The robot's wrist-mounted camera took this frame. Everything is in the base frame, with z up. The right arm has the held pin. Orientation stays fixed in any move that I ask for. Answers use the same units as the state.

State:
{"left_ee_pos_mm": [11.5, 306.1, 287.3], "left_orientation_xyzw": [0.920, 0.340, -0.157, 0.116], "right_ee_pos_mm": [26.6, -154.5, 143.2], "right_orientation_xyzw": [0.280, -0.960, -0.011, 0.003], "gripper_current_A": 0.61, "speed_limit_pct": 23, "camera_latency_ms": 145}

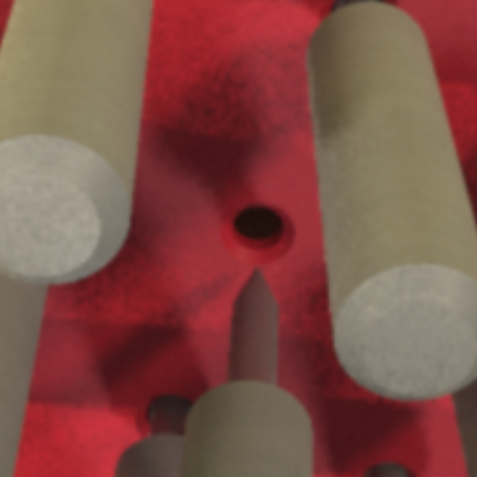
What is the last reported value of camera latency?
145 ms
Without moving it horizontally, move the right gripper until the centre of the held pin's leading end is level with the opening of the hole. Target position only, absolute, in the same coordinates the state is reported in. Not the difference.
[26.6, -154.5, 139.7]
